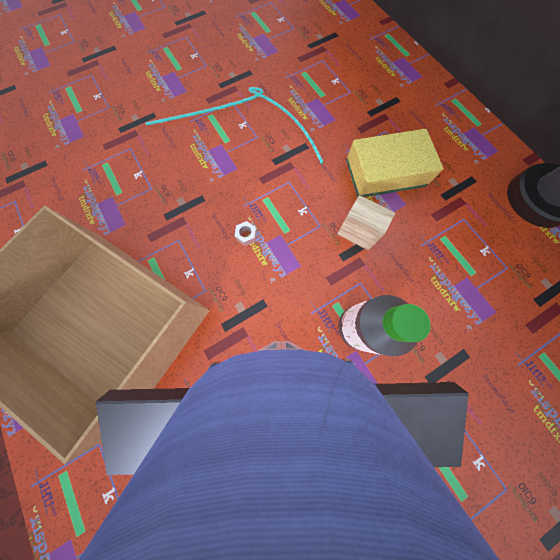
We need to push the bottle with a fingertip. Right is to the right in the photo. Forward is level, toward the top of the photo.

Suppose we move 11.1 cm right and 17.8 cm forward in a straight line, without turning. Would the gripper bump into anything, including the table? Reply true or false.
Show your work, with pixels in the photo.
Path of the gripper's tip: [281, 346] to [434, 88]
Height above the table: 15.5 cm to 15.5 cm
Nothing is in the way.
Answer: false
